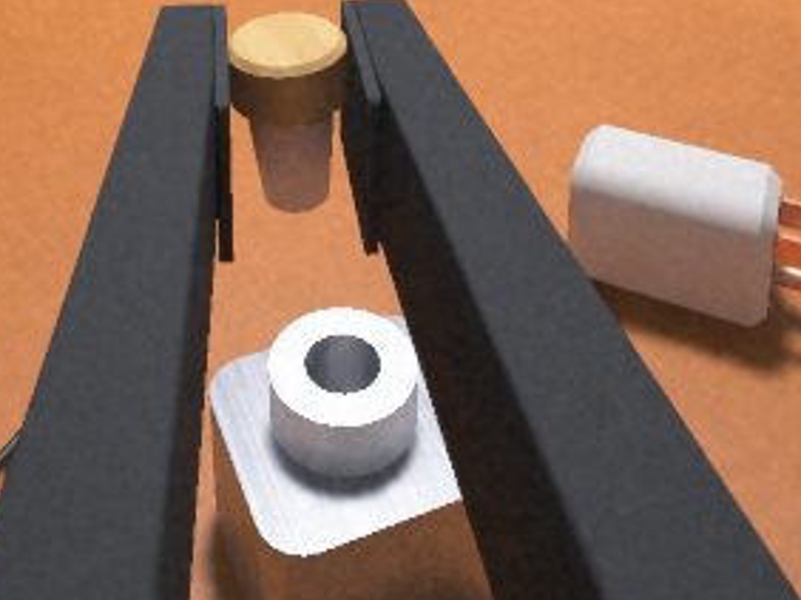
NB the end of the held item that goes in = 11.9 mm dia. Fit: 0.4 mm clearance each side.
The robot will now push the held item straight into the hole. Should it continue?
Not yet. Tilt the held item's top 2° right, pivoting on its lower end. Move the held item 0.64 cm right and 1.33 cm away from the camera. Then guide it straight in.
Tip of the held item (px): (296, 191)
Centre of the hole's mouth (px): (342, 363)
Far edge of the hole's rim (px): (341, 333)
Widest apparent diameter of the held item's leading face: 65 px
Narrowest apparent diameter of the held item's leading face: 41 px
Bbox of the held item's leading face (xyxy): [264, 171, 329, 212]
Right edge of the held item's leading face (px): (329, 189)
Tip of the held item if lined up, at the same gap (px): (338, 136)
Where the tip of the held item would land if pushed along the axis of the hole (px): (304, 431)
